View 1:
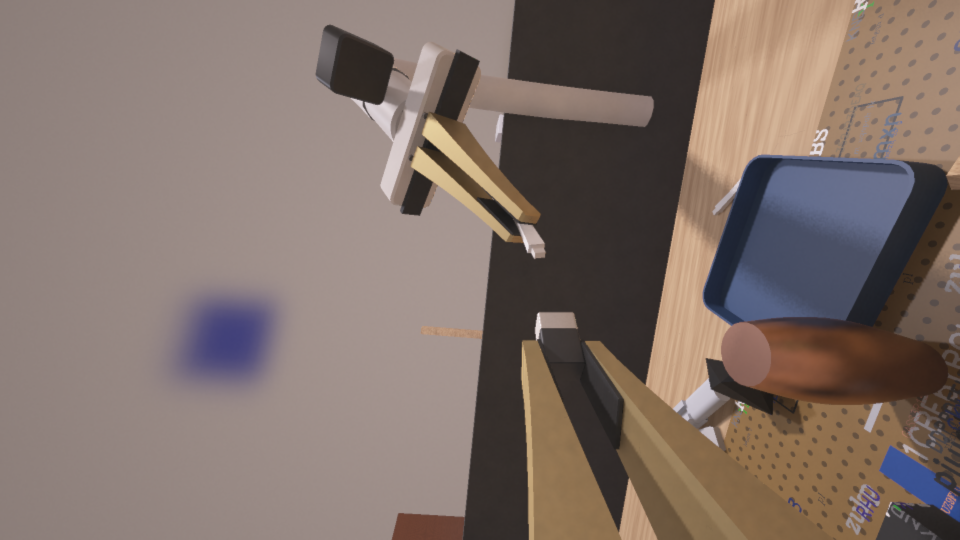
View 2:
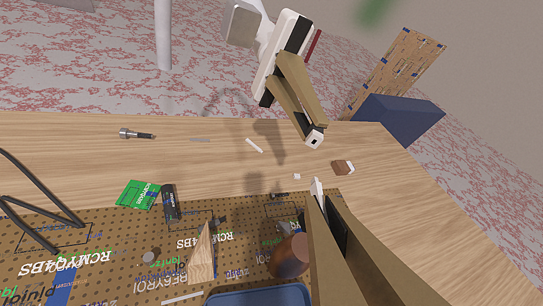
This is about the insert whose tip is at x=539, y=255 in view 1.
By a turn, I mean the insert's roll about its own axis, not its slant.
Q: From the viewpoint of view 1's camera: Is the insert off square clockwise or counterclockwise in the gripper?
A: counterclockwise
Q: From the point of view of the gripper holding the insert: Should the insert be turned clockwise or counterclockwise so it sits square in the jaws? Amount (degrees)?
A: counterclockwise, 26 deg
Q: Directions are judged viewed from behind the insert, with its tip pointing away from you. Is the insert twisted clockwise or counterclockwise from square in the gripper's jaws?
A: clockwise
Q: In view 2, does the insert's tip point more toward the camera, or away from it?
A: away
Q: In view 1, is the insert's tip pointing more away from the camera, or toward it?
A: toward
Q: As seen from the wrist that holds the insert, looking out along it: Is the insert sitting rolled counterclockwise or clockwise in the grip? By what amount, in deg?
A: clockwise, 26 deg
